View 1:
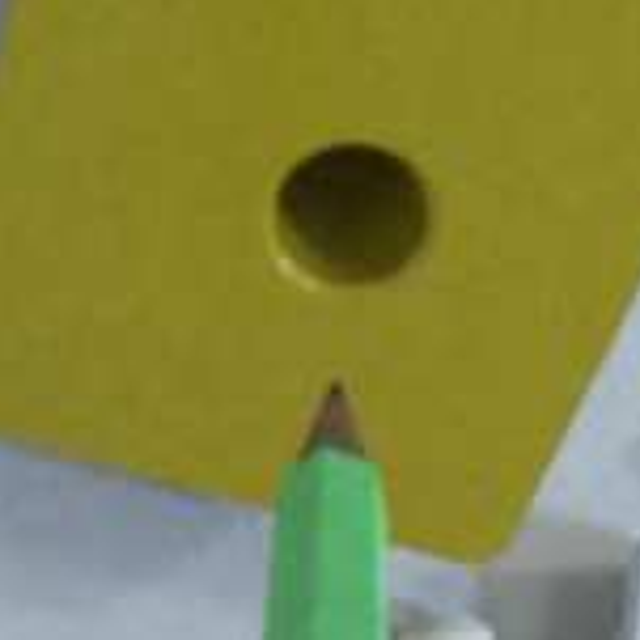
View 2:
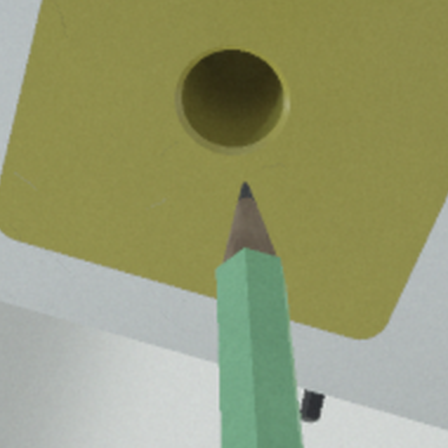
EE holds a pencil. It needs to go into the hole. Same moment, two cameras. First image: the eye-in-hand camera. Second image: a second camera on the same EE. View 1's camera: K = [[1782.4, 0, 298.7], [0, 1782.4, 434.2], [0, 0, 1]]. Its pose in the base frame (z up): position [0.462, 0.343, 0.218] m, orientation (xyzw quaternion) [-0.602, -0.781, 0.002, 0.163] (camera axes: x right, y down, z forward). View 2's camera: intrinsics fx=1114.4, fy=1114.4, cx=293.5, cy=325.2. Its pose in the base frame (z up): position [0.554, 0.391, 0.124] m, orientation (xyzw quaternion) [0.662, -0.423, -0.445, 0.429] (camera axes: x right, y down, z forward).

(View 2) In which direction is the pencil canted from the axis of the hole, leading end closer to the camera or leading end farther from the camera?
Closer

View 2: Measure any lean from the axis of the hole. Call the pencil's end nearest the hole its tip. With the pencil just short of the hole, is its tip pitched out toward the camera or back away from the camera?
Out toward the camera

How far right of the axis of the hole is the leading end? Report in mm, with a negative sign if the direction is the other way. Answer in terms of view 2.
2.5

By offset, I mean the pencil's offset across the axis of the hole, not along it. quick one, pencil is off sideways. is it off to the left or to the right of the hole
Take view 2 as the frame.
to the right

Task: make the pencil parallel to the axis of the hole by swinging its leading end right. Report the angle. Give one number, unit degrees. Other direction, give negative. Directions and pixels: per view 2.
4

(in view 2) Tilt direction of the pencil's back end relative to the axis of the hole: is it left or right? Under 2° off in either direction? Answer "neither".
Right

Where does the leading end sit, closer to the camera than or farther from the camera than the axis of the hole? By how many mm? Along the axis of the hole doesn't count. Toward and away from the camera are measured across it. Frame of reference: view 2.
0.9 mm closer

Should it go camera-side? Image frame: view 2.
No.
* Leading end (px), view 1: (336, 385)
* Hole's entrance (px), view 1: (350, 220)
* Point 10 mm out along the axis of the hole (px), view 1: (355, 266)
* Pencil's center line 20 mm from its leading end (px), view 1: (332, 494)
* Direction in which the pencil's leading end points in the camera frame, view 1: [0.04, -0.44, 0.90]
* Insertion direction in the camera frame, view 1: [-0.02, -0.53, 0.85]
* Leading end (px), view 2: (245, 184)
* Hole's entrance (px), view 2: (232, 101)
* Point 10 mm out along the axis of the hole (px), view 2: (230, 126)
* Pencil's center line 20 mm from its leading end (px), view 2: (251, 275)
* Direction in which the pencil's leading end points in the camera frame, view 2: [-0.07, -0.62, 0.78]
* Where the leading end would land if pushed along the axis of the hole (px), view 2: (249, 97)
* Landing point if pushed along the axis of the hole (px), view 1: (325, 227)

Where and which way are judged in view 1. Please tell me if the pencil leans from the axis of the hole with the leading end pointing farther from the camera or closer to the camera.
Farther

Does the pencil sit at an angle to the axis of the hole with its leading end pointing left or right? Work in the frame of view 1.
Right

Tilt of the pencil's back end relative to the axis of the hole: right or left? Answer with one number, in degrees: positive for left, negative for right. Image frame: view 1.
2

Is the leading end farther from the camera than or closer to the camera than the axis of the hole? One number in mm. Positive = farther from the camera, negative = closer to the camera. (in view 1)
0.4

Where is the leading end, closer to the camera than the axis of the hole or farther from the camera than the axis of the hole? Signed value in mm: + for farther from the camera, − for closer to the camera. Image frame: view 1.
0.4
